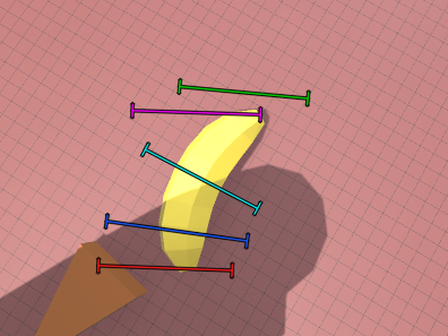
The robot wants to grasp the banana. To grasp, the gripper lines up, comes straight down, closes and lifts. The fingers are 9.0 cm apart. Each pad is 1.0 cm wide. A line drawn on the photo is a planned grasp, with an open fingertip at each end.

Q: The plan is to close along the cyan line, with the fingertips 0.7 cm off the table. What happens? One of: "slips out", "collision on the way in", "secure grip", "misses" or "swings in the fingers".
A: secure grip
